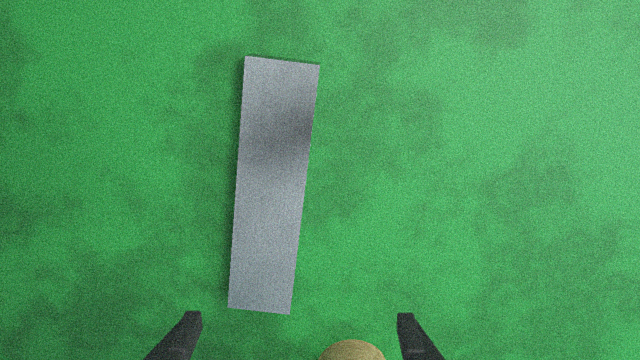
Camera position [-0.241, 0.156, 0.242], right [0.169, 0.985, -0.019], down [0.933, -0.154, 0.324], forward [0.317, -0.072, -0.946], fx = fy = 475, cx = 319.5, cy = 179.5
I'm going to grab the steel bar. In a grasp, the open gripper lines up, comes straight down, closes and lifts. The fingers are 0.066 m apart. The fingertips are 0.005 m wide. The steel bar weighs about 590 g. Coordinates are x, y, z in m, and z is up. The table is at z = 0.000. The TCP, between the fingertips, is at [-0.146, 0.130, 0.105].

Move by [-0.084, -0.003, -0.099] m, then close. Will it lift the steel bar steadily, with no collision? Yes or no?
No

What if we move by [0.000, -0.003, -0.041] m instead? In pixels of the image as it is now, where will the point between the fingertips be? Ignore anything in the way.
[297, 262]

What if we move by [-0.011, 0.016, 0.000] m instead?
[341, 285]

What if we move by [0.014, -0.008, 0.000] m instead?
[282, 356]

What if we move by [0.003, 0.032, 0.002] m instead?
[394, 318]

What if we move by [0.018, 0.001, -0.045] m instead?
[315, 293]

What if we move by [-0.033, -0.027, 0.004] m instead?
[194, 251]

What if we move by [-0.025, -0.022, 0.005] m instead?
[215, 273]
